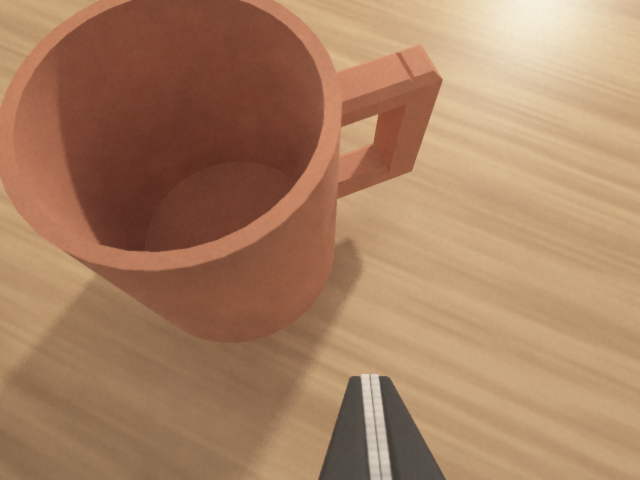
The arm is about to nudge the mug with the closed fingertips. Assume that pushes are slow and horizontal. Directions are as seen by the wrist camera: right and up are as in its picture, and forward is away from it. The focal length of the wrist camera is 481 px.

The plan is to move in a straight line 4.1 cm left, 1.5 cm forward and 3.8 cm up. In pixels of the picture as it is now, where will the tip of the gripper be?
(206, 226)

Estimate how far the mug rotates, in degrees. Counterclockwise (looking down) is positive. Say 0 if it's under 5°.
-22
